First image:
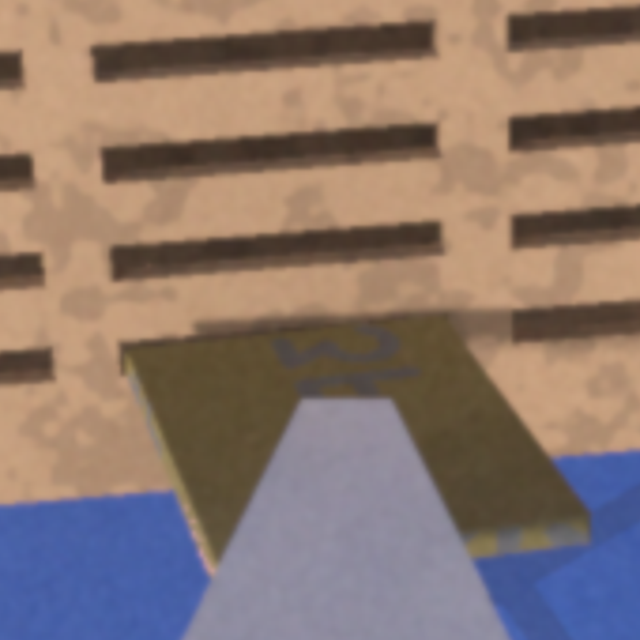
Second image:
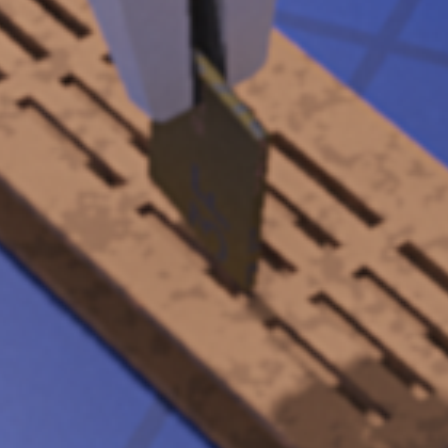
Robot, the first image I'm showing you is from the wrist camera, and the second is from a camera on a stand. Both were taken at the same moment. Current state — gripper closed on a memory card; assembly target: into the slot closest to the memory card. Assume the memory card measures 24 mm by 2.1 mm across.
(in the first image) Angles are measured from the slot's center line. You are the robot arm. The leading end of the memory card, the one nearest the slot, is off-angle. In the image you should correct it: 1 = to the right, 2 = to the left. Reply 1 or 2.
1

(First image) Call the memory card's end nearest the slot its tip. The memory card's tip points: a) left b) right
a

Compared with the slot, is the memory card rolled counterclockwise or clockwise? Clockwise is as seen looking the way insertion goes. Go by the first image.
Clockwise

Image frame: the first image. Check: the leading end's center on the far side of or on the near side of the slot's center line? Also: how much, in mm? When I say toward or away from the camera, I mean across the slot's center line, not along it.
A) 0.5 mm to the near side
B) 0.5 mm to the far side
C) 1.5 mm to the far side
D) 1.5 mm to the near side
D

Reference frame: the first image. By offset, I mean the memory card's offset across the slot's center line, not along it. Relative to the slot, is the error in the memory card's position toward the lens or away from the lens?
Toward the lens

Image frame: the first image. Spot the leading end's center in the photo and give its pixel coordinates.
[286, 344]

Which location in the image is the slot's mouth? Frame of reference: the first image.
[284, 345]

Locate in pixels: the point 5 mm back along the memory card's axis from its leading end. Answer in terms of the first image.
[303, 372]

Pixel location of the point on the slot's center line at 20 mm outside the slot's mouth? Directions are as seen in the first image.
[305, 470]

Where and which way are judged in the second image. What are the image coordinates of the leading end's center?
[201, 231]

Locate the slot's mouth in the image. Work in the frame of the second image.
[193, 251]

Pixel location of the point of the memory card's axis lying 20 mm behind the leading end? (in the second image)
[208, 136]

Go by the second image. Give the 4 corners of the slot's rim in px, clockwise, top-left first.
[132, 209], [149, 200], [256, 295], [239, 305]

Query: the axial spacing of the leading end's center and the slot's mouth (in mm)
3.0

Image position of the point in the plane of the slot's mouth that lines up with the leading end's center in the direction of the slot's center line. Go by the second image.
[202, 247]

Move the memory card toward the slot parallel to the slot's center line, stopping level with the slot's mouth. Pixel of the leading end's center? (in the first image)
[283, 327]

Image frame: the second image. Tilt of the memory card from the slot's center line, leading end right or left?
Left

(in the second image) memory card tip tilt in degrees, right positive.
-5
